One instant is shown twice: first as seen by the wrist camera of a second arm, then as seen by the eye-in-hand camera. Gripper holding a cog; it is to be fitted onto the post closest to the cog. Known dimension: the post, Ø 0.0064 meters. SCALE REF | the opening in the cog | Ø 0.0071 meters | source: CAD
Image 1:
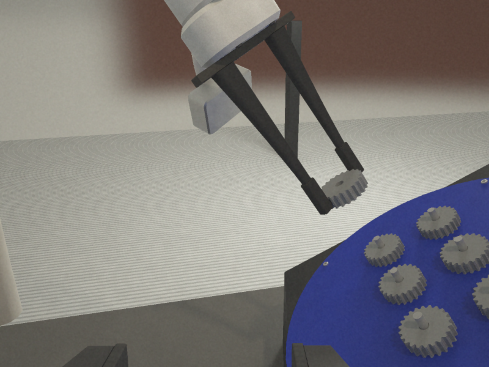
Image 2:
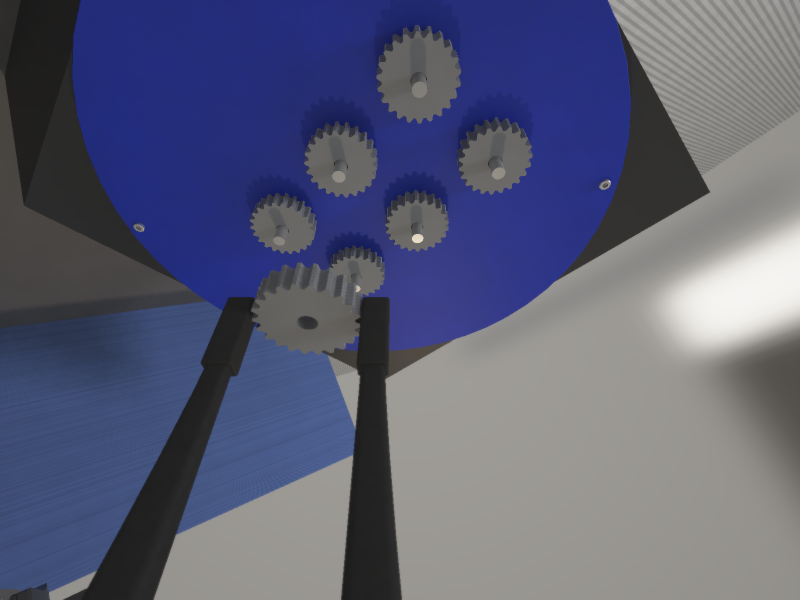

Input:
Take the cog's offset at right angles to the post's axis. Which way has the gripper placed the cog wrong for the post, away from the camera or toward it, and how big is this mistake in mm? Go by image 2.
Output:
Away from the camera, 2 mm.
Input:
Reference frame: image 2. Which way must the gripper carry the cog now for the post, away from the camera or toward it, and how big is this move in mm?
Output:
Toward the camera, 2 mm.
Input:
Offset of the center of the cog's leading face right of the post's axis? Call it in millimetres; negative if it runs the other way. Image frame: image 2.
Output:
-1
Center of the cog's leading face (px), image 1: (345, 193)
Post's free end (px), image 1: (393, 270)
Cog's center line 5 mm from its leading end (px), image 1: (342, 188)
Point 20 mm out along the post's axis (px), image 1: (382, 252)
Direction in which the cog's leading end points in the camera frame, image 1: [0.56, 0.79, 0.26]
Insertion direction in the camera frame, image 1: [0.56, 0.79, 0.26]
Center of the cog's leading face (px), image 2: (311, 301)
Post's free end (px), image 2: (338, 176)
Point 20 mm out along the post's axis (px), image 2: (334, 199)
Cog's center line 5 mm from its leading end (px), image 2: (309, 312)
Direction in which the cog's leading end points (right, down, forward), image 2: [0.00, -0.73, 0.68]
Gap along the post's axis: 81 mm
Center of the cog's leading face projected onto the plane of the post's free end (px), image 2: (336, 179)
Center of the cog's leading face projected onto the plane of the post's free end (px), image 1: (394, 271)
